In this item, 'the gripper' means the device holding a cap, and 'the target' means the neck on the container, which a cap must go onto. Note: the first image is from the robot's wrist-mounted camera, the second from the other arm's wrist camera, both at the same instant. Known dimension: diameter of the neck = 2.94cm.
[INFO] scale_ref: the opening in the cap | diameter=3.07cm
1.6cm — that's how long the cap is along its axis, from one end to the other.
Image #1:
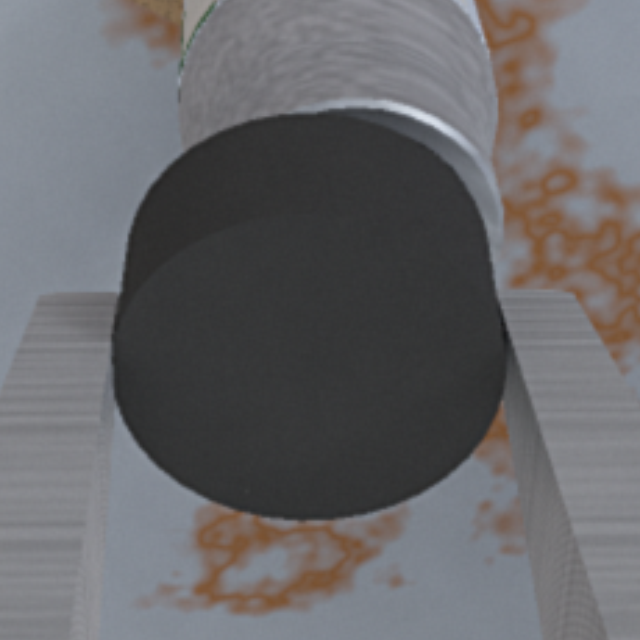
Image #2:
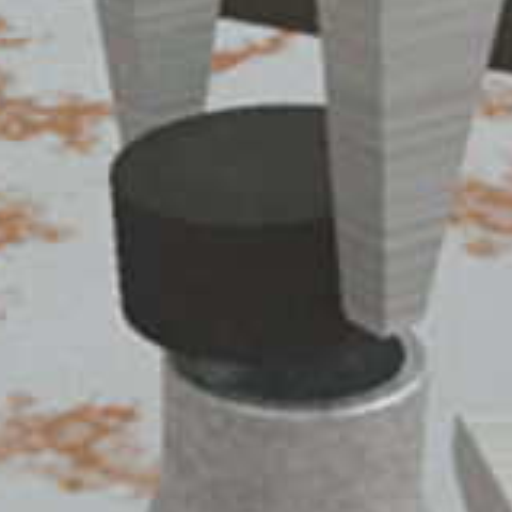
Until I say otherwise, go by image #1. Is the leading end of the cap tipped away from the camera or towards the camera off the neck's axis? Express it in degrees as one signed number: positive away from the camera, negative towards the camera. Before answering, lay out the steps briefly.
If it were straight, the cap would be seen about 32° from end-on
It's seen about 36° from end-on
Its back end leans 36 - 32 = 4° away from the camera, so its leading end points towards the camera
Answer: -4
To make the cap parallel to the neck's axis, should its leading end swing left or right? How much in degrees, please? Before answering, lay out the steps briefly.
Leading end at (307, 267)
10 mm back along its center line: (308, 333)
If it were straight, that would be at (312, 328)
The difference has a component of 4.3 px left
At about 11.31 px/mm, that's 4.3 / 11.31 = 0.4 mm
Its back end leans asin(0.4 / 10) = 2° that way, so its leading end points right
Answer: Left, 2°
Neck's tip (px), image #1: (351, 239)
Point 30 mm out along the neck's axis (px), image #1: (372, 431)
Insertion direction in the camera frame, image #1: [-0.03, -0.54, 0.84]
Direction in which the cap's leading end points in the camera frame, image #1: [0.01, -0.59, 0.81]
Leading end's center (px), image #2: (272, 295)
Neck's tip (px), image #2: (295, 350)
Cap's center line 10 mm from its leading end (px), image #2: (268, 212)
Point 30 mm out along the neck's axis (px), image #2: (304, 92)
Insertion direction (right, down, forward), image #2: [0.04, 0.88, 0.47]
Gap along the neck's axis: 5.0 mm
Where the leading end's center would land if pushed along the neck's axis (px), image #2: (271, 335)
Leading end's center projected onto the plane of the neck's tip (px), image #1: (305, 239)
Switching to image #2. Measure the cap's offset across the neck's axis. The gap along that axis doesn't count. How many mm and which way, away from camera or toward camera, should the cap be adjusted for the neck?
3.5 mm toward the camera.
